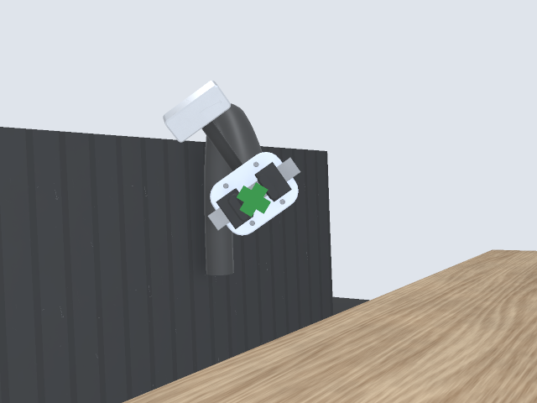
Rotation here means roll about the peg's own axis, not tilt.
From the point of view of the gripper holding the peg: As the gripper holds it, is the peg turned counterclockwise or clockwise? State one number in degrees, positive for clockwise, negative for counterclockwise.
24
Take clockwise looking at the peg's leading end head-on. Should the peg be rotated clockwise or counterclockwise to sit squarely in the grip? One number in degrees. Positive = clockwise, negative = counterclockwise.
24
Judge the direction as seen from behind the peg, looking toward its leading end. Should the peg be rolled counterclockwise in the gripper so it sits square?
yes
